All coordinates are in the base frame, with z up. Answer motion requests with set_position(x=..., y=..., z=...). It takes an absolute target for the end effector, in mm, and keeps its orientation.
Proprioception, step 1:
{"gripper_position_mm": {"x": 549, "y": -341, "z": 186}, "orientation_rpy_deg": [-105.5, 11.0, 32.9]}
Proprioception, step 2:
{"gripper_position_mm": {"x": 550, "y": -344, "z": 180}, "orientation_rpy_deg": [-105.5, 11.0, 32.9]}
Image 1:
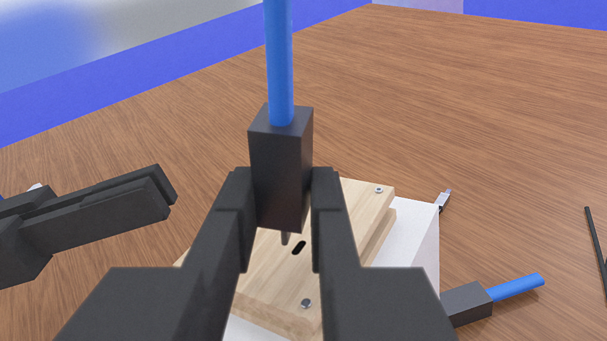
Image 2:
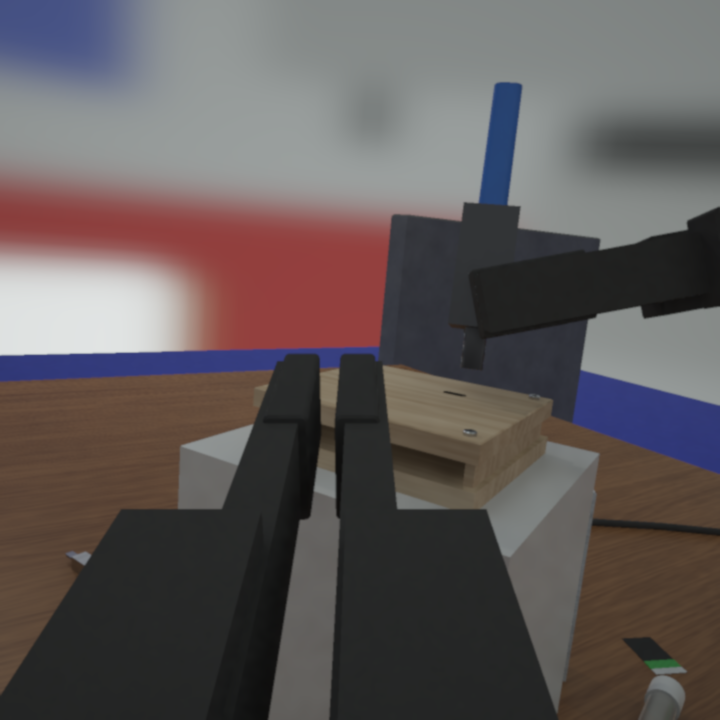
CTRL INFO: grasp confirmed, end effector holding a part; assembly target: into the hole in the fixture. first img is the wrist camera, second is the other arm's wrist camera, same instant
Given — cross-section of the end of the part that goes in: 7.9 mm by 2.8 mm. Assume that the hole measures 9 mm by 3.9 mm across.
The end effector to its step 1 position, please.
set_position(x=549, y=-341, z=186)

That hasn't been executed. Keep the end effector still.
set_position(x=550, y=-344, z=180)
